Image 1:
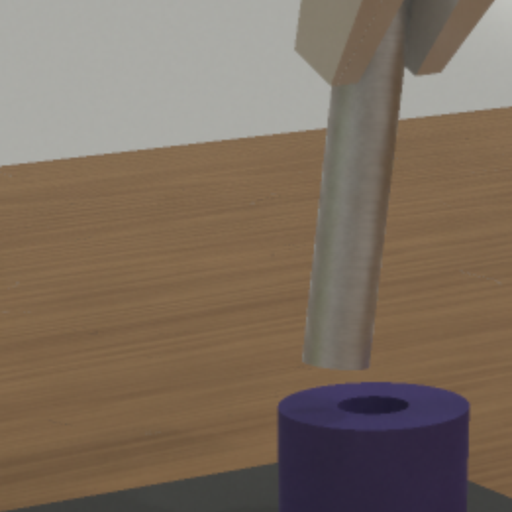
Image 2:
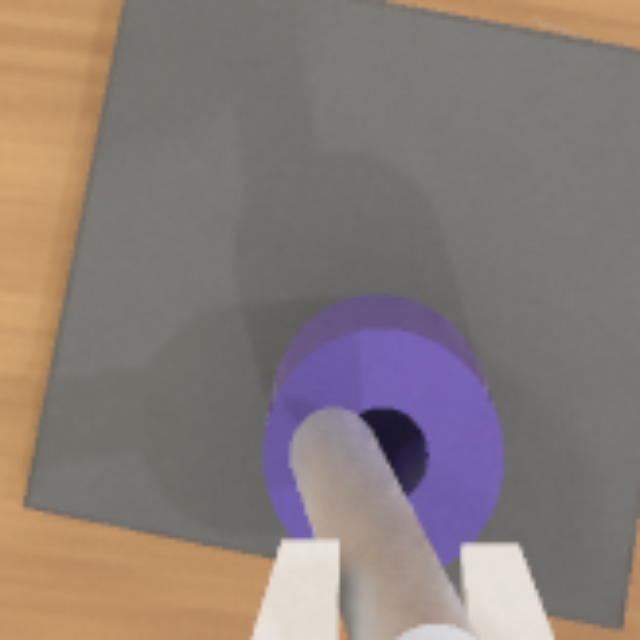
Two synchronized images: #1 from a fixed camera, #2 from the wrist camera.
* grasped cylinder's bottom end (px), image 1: [335, 363]
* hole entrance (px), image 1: [373, 405]
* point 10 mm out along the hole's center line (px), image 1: [374, 311]
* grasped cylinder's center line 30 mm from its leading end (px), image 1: [369, 67]
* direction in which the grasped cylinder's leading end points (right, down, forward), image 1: [-0.07, 0.96, 0.29]
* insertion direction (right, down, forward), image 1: [0.04, 0.94, 0.34]
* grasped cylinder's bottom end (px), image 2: [333, 453]
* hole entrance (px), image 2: [383, 454]
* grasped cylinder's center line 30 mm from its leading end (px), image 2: [390, 587]
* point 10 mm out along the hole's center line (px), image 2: [385, 489]
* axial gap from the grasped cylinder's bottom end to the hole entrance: 4.9 mm
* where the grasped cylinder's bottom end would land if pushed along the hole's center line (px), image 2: [333, 437]
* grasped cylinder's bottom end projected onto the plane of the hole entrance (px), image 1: [335, 409]

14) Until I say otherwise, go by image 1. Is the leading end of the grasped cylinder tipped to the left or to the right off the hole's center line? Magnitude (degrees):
left, 6 degrees

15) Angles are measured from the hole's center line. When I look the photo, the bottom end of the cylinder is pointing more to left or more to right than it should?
left

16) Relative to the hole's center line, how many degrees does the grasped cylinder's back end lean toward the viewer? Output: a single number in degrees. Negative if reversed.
-4

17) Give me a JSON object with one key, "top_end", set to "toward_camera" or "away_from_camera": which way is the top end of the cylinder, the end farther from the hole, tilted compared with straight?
{"top_end": "away_from_camera"}

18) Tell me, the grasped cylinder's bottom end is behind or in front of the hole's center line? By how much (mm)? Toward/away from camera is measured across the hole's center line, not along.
in front, 1.8 mm

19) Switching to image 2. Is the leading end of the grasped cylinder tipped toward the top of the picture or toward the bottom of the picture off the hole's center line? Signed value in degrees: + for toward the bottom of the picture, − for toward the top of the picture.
-1
